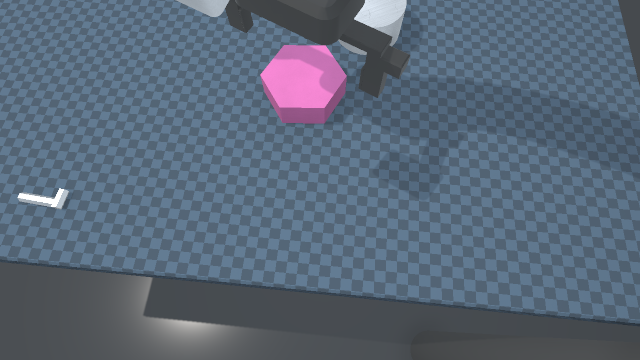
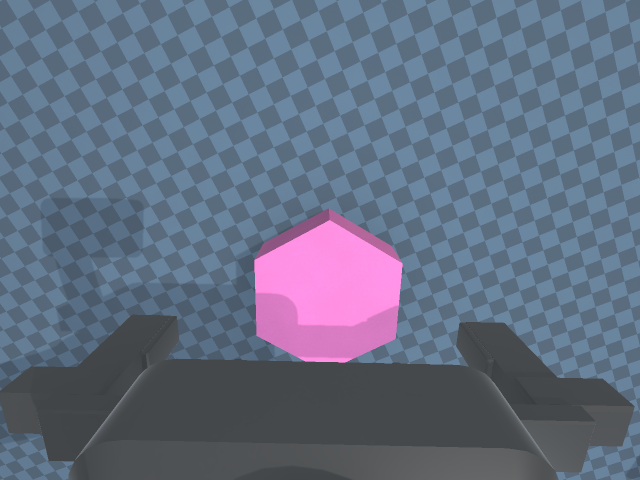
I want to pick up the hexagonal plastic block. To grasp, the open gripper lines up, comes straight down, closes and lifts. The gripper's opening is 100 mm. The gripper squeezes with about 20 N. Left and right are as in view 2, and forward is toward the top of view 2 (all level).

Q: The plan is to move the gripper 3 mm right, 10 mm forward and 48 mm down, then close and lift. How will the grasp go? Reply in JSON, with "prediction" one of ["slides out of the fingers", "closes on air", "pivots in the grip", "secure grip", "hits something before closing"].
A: {"prediction": "secure grip"}

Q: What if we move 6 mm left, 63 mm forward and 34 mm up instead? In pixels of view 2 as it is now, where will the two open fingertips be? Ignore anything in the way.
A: (59, 152) and (514, 162)

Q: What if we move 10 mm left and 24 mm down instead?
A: (177, 298) and (413, 303)

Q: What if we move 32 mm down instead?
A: (206, 290) and (431, 295)

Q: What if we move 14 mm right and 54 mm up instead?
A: (143, 460) and (614, 470)

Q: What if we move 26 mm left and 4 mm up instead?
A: (99, 334) and (387, 340)
